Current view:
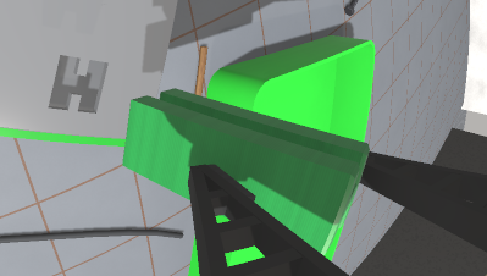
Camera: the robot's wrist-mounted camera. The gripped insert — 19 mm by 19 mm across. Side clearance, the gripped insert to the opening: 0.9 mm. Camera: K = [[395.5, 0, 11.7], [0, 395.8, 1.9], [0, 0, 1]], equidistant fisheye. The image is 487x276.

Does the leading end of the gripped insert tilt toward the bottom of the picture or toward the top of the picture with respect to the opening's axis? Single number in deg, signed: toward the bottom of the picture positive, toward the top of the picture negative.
-3
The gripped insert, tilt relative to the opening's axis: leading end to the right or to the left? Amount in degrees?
17 deg left
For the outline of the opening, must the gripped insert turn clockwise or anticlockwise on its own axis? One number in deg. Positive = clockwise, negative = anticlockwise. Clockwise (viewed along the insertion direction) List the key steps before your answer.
Across its leading end, its midline runs from [143, 152] to [151, 95]
Matched to the opening, that would run from [139, 153] to [155, 95]
So it's rolled about 11° anticlockwise
So: 11
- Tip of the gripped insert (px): [147, 124]
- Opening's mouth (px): [78, 85]
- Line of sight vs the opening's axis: 27 deg
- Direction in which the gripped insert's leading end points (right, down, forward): [-0.50, -0.09, 0.86]
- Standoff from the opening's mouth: 47.7 mm
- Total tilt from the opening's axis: 17 deg
